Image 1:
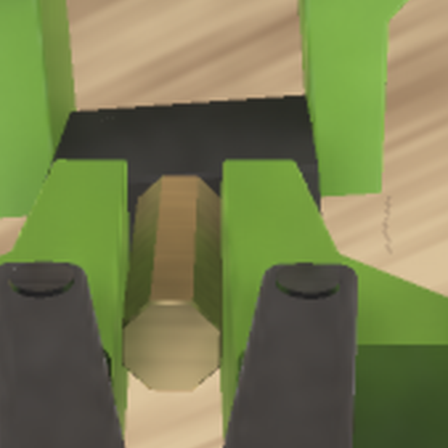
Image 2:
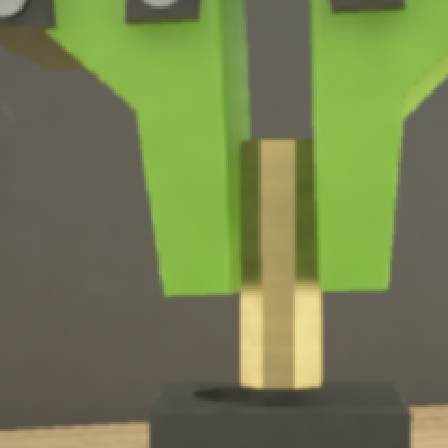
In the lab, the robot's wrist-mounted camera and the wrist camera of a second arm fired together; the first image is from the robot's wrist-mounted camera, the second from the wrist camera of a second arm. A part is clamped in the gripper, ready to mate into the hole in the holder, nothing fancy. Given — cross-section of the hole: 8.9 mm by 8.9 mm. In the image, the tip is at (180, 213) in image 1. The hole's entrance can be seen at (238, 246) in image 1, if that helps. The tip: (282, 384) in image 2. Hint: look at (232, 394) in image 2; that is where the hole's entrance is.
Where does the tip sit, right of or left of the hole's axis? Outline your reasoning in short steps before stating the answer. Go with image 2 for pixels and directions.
Tip at (282, 384), hole at (232, 394)
Gap along the axis ≈ 1.9 mm
Pushed straight in, it lands at (282, 402)
Its miss has a component of 49.3 px right
Scale that way ≈ 9.01 px/mm
Offset = 49.3 / 9.01 = 5.5 mm
Final answer: Right

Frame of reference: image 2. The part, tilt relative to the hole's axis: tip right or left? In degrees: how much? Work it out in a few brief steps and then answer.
Tip at (282, 384)
20 mm back along its center line: (281, 198)
If it were straight, that would be at (282, 198)
The difference has a component of 0.3 px left
At about 9.44 px/mm, that's 0.3 / 9.44 = 0.0 mm
Its tail end leans asin(0.0 / 20) = 0° that way
Final answer: 0°

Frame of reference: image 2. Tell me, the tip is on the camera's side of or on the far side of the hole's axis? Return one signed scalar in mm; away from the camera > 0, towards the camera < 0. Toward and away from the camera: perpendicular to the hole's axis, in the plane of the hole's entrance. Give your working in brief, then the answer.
Image 2: tip at (282, 384), hole at (232, 394)
Image 1: tip at (180, 213), hole at (238, 246)
Let g be the gap along the axis, d the offset away from image 2's camera, and s the offset to the right in image 2
s ≈ 5.5 mm
In image 2 it looks 0.9 mm out along the axis: 0.98 g + 0.18 d = 0.9
In image 1 it looks -3.3 mm out along the axis: 0.4 g + 0.91 d + 0.08 s = -3.3
Solving: g = 1.8 mm, d = -4.9 mm
Final answer: -4.9

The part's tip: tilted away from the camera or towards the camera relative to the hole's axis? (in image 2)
Towards
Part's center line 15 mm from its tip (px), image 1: (175, 284)
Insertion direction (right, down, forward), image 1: [0.05, -0.26, 0.97]
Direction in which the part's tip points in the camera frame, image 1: [0.05, -0.31, 0.95]
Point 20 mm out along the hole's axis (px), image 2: (231, 215)
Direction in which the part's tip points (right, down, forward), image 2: [0.00, 0.99, 0.13]
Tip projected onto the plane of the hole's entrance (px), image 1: (180, 206)

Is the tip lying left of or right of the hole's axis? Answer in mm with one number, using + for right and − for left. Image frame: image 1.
-6.1

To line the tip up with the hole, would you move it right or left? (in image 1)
Right

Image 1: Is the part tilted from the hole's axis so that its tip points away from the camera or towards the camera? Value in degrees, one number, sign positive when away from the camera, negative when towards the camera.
-3
